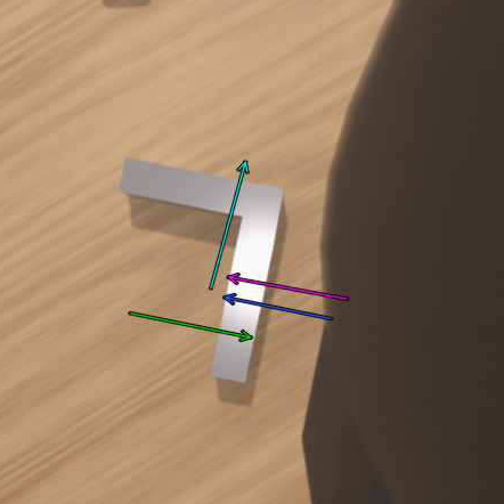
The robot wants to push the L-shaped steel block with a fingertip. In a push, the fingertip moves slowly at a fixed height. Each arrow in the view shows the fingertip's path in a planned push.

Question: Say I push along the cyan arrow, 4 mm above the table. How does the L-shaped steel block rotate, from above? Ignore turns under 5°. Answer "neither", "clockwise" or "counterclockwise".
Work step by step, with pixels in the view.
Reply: The push goes from [210, 288] to [245, 162].
In the view, it goes mostly up.
The center of mass is at [224, 245].
The push's line passes through the center of mass.
Pushing up, through the center of mass, slides it with almost no turn.
Answer: neither
